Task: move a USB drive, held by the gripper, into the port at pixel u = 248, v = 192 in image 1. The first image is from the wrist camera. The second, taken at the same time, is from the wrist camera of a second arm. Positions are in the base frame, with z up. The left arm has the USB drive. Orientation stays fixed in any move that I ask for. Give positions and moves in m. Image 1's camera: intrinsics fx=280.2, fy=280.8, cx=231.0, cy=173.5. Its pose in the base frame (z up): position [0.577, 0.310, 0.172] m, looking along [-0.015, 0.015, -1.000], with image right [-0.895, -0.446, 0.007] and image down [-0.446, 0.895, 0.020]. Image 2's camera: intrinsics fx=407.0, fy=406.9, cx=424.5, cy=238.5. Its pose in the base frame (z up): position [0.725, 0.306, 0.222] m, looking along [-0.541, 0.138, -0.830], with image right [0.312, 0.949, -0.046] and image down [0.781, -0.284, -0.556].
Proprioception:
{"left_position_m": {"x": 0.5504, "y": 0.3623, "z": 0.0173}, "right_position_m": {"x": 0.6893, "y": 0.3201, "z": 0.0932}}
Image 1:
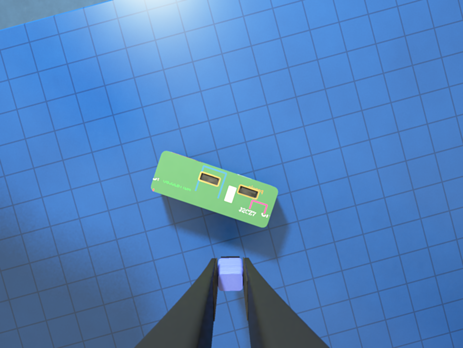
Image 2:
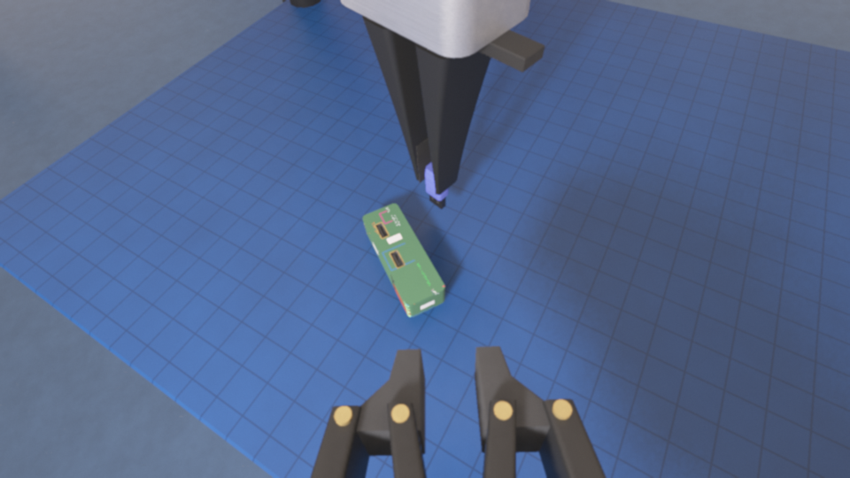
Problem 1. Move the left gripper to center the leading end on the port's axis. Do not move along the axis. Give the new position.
{"x": 0.5594, "y": 0.3184, "z": 0.0173}
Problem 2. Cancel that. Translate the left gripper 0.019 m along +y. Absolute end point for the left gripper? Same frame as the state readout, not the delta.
{"x": 0.5504, "y": 0.3813, "z": 0.0173}
